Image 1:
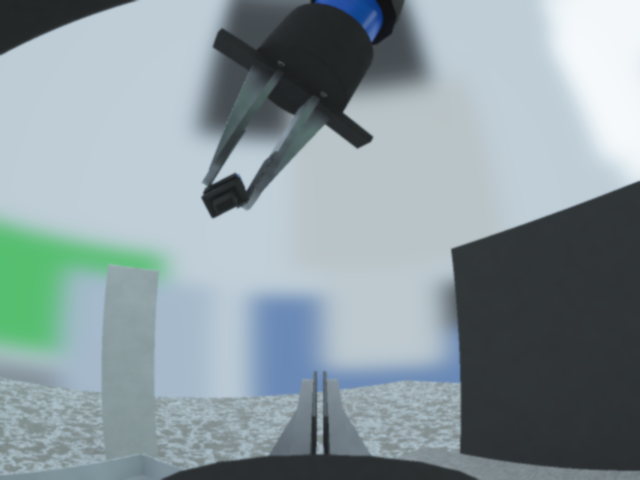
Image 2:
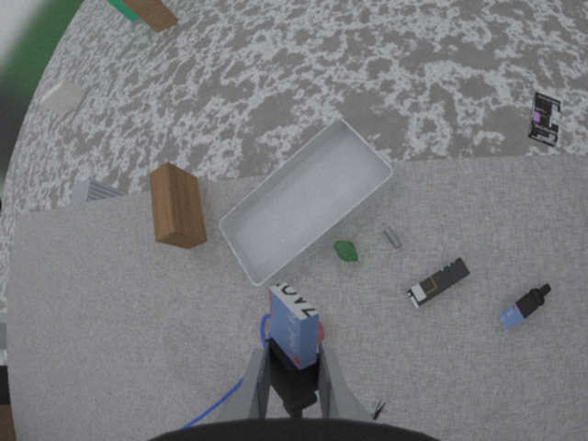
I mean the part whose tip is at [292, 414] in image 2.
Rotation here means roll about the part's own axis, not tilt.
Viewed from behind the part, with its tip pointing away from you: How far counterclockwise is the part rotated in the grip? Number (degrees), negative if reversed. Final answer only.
31.1
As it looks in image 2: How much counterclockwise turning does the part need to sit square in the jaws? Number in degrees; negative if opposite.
-31.1
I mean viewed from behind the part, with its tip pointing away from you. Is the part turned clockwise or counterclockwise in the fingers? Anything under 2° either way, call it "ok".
Counterclockwise
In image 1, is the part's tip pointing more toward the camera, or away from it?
Toward
